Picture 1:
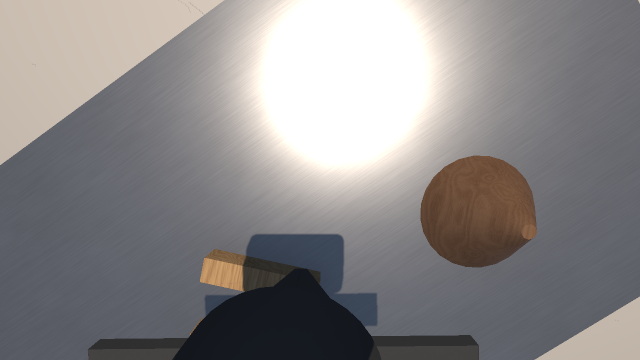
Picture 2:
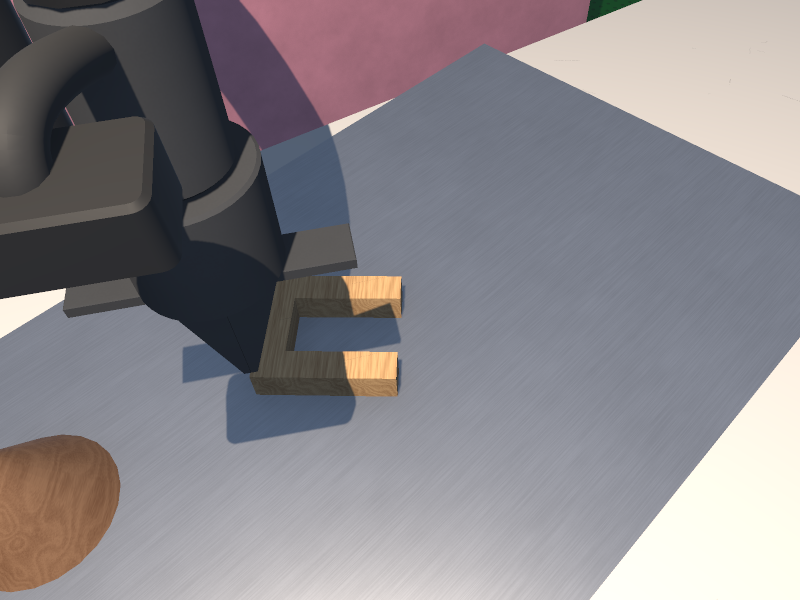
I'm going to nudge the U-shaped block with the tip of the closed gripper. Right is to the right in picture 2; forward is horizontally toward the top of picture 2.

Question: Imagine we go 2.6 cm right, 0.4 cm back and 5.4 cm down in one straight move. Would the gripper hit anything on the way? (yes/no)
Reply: no
